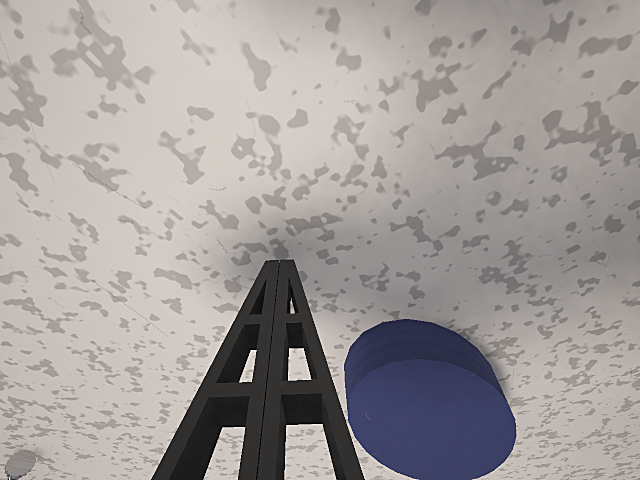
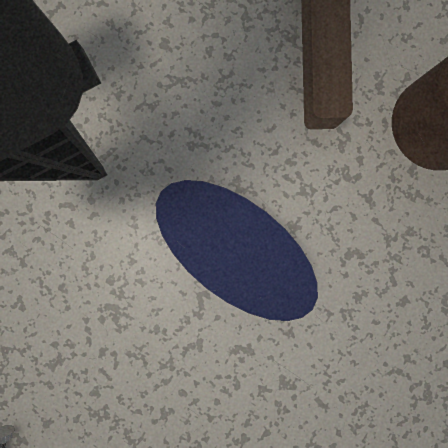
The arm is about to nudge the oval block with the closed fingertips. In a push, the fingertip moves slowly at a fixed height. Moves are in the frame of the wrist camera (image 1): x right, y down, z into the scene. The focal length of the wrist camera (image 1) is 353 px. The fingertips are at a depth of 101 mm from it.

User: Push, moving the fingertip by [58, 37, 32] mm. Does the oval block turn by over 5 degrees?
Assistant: Yes.
